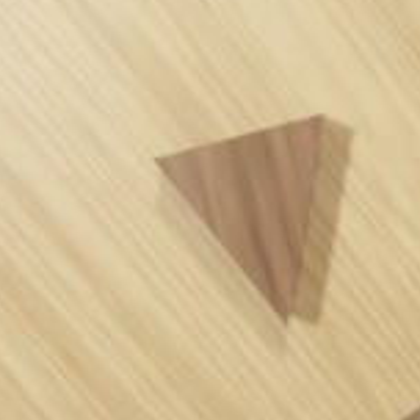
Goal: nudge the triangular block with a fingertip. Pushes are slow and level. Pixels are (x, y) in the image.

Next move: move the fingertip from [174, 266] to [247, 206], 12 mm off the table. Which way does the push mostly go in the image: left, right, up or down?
right

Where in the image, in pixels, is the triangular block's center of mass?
[255, 199]

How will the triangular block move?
It slides along with almost no turn.
